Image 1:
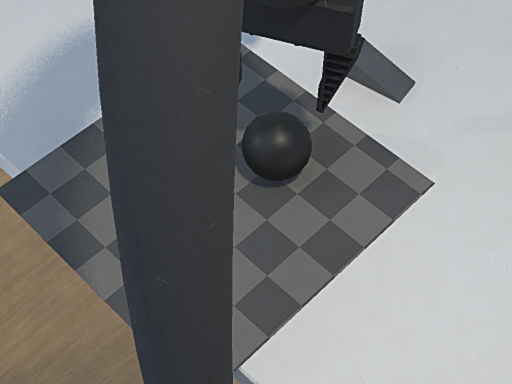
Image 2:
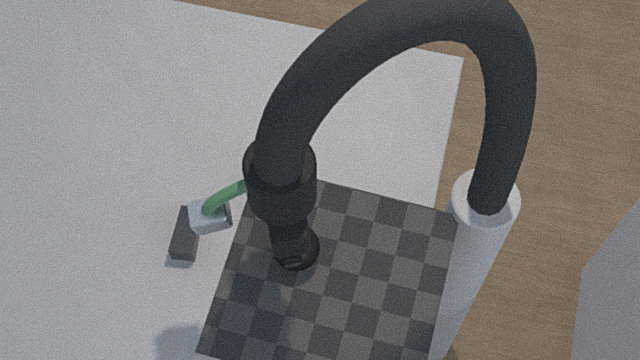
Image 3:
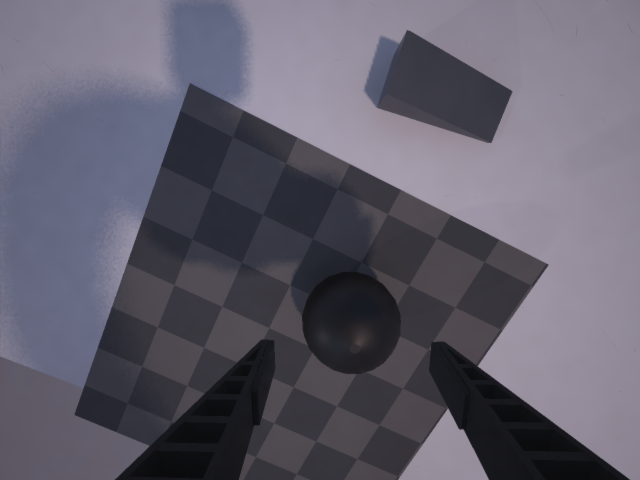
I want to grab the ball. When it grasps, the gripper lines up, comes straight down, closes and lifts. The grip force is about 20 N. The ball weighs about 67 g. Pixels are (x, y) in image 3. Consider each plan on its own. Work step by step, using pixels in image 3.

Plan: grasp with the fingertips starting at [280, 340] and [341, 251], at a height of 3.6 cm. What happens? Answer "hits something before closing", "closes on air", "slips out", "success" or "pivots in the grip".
Way in: clear.
The fingers overlap it by 1.3 cm from their tips.
They meet a corner or a slope.
That's too steep for friction to hold.
Answer: slips out

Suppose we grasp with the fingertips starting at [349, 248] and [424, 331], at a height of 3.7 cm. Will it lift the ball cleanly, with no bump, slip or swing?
Way in: clear.
The fingers overlap it by 1.2 cm from their tips.
They meet a corner or a slope.
That's too steep for friction to hold.
Answer: No
